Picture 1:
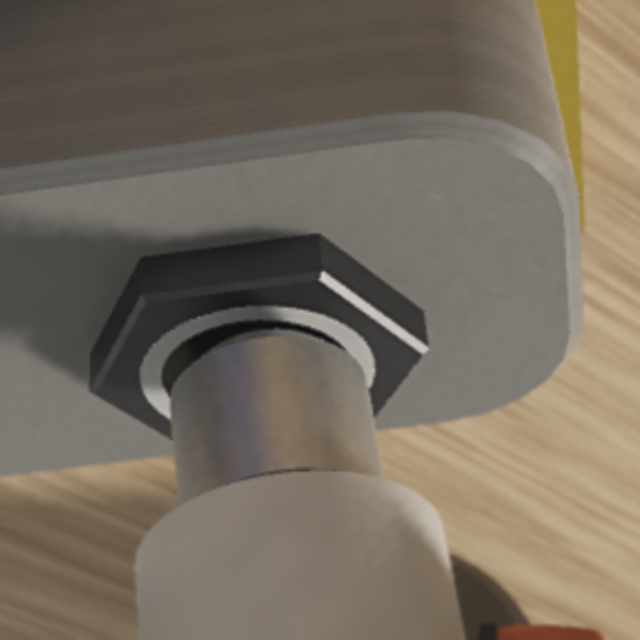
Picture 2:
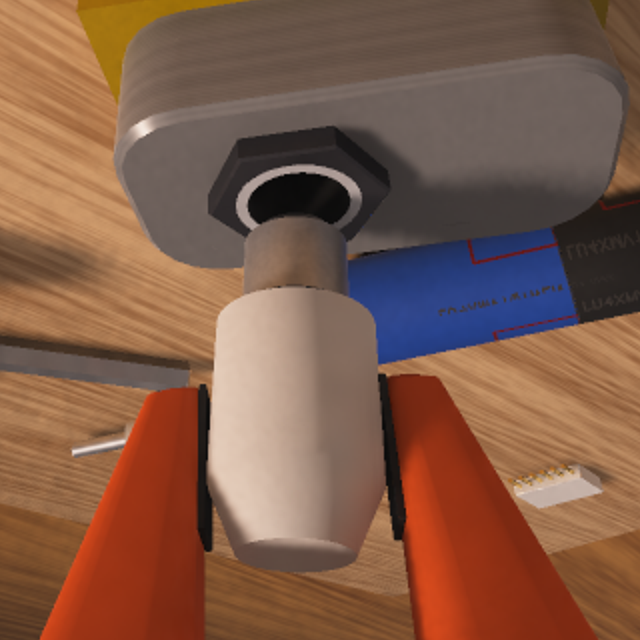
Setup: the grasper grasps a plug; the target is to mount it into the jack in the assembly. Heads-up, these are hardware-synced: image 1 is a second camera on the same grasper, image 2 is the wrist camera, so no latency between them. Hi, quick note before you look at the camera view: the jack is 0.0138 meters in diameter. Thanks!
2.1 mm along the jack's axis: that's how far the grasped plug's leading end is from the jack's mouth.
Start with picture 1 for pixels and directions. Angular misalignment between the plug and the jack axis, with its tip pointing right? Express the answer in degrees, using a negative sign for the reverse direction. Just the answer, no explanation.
-3.8
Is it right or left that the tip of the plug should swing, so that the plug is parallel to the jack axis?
Right
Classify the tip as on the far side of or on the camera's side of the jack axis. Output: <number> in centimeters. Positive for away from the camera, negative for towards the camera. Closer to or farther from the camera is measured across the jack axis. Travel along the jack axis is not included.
-0.37
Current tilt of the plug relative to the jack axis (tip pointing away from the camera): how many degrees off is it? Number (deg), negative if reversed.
0.5
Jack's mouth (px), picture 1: (257,374)
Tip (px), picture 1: (265,369)
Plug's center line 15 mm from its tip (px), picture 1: (291,567)
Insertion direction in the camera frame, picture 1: [-0.03, -0.74, 0.67]
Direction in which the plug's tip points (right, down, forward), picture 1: [-0.10, -0.73, 0.68]
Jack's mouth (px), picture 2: (298,204)
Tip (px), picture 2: (295,233)
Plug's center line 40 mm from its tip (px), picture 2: (295,555)
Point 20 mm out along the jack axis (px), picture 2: (310,341)
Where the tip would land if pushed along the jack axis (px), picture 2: (294,220)
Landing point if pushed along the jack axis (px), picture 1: (263,345)
